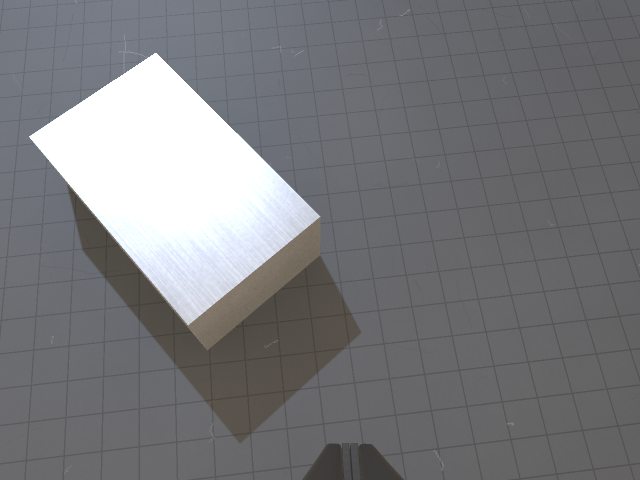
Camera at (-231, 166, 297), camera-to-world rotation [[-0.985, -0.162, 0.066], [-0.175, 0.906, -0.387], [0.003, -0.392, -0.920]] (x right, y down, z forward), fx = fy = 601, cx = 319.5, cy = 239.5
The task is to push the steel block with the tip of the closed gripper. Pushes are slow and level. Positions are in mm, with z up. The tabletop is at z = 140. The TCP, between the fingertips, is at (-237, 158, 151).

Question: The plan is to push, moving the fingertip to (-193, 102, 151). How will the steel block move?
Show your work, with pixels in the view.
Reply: The push goes from (349, 460) to (219, 212).
In the view, it goes mostly up.
The center of mass is at (181, 198).
The push's line passes right of the center of mass.
Pushing up, right of the center of mass, turns it counterclockwise.
Answer: It slides, and turns counterclockwise by about 5° (seen from above).
